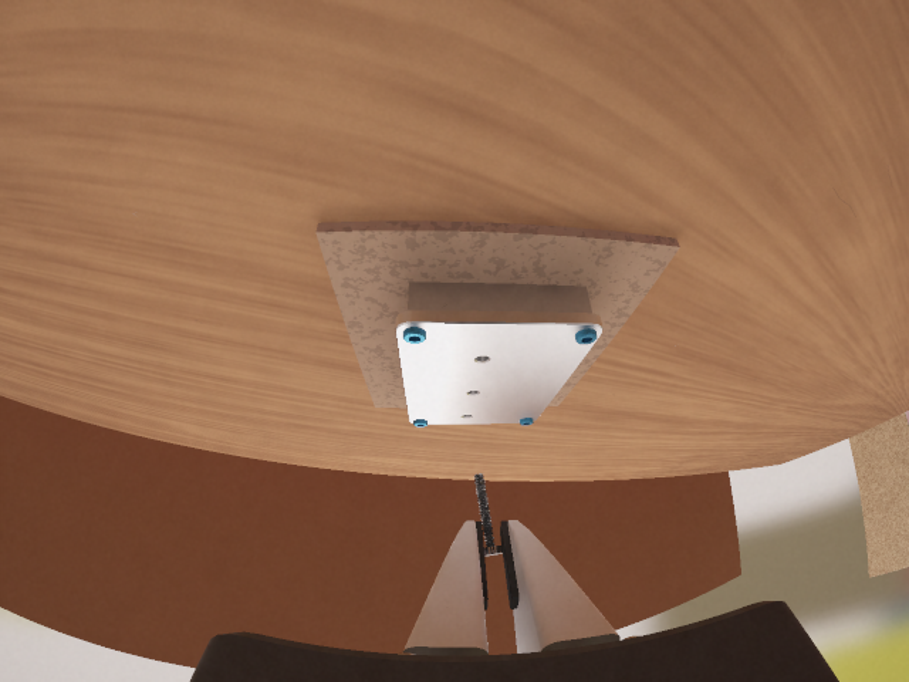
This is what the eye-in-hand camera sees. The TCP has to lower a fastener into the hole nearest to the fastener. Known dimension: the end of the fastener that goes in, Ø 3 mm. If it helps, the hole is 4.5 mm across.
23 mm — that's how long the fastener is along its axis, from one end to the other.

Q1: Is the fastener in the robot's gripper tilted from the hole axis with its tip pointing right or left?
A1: left

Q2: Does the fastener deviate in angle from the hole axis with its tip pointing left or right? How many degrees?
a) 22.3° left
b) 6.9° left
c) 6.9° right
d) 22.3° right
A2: b

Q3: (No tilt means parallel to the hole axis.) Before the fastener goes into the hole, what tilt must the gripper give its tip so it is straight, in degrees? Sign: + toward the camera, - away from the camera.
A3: +5.0°

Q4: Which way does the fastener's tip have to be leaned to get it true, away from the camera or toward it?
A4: Toward

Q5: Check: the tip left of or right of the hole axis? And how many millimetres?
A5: 2.8 mm left

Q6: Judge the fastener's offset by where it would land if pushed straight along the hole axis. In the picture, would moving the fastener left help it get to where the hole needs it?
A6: No

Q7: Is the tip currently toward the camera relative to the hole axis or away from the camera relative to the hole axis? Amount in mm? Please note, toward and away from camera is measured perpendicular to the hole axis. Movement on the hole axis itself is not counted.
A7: 1.2 mm toward
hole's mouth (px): (482, 359)
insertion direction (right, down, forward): [-0.02, -0.88, 0.47]
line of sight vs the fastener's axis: 75.6°
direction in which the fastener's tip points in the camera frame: [-0.14, -0.82, 0.55]
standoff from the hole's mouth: 36.9 mm
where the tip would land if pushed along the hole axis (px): (473, 358)
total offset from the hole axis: 3.1 mm
